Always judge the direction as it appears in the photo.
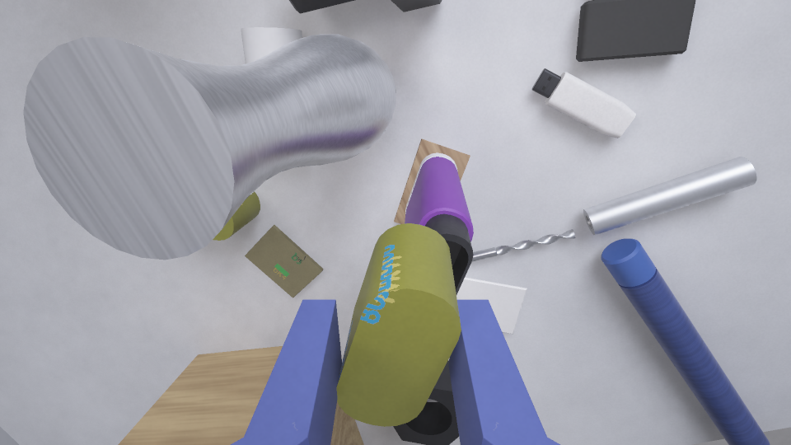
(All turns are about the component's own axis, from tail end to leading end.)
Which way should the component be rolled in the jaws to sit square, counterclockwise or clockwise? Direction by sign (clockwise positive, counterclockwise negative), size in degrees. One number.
-17
